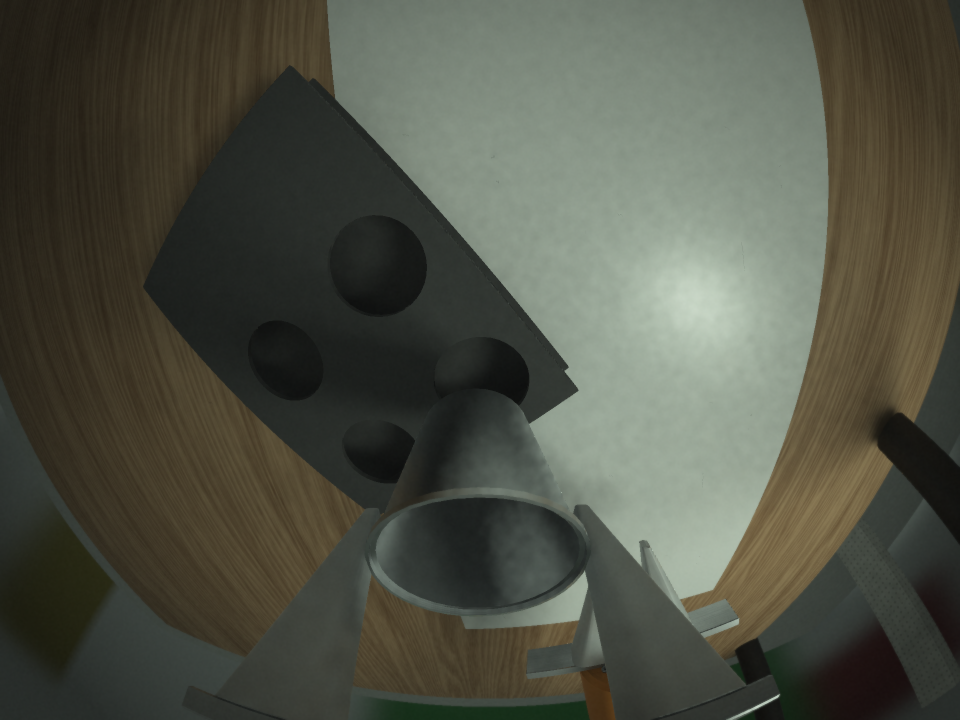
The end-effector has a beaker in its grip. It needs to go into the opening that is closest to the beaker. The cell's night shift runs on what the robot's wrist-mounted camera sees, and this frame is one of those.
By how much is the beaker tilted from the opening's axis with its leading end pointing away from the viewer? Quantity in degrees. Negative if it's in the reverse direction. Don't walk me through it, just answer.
-1

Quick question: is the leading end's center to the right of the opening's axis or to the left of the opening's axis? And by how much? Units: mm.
Left, 1.5 mm

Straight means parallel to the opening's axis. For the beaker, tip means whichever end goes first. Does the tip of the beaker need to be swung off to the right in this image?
Yes.

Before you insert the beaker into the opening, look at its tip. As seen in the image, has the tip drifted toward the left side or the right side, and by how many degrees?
The left side, 2 degrees

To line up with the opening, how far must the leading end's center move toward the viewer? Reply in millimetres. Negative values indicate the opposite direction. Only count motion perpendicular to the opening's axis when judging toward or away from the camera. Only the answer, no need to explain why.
6.6

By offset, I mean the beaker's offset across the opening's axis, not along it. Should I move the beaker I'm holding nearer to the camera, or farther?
I should move it nearer.

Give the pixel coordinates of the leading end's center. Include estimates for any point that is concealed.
(475, 434)

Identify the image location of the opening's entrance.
(481, 381)

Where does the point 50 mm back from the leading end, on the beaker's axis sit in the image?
(477, 543)

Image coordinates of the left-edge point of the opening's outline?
(433, 379)

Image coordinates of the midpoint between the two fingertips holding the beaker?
(477, 516)

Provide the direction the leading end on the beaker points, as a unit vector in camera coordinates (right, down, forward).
[-0.02, -0.43, 0.90]

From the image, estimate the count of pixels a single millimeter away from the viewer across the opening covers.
2.1

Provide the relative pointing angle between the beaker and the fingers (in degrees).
0°

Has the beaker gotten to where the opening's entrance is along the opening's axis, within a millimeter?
No

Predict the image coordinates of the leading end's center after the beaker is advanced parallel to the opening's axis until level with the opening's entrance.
(477, 395)
